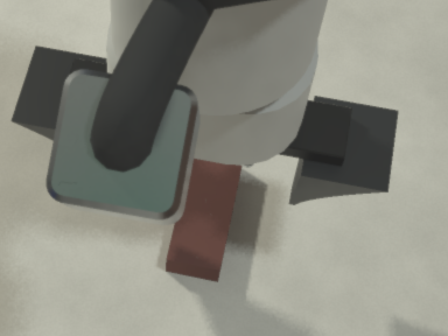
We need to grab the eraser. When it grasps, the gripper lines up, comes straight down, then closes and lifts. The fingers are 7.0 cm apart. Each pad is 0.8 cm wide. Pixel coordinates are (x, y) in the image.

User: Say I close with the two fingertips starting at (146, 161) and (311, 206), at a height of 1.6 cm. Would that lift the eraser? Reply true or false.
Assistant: false
